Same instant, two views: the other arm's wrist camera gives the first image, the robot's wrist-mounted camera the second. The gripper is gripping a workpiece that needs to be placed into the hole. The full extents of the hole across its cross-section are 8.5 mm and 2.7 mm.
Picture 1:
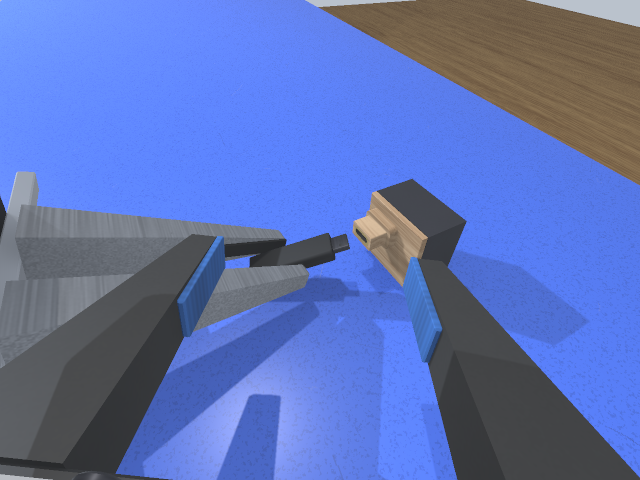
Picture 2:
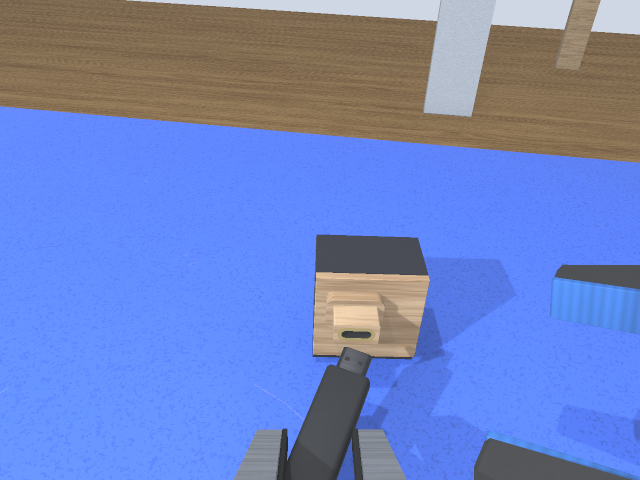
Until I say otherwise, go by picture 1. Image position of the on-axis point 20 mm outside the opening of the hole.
(319, 251)

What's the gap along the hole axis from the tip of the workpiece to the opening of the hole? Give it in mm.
7 mm

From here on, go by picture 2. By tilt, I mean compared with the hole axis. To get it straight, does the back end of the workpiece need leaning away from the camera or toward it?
Toward the camera

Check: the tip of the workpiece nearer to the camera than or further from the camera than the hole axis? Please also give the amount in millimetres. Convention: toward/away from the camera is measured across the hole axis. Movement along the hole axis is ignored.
0 mm

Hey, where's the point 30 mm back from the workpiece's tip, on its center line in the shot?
(315, 460)

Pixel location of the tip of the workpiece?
(358, 352)

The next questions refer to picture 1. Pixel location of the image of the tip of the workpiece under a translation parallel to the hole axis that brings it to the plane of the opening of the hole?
(361, 235)

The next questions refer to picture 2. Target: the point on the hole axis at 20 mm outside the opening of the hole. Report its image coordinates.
(361, 392)

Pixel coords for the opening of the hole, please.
(356, 334)

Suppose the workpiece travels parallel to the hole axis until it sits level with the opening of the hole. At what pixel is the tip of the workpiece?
(356, 334)

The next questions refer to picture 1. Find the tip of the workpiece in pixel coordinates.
(348, 241)

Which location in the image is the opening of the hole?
(361, 235)

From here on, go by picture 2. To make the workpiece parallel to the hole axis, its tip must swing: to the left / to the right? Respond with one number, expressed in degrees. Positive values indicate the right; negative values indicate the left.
-24.2

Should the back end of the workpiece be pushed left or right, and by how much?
Right, 24.2°

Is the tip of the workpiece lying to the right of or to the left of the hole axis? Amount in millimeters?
0 mm

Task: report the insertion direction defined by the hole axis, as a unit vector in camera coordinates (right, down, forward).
[0.00, -0.56, 0.83]

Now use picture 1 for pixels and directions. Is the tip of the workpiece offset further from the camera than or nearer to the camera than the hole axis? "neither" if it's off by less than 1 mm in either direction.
neither
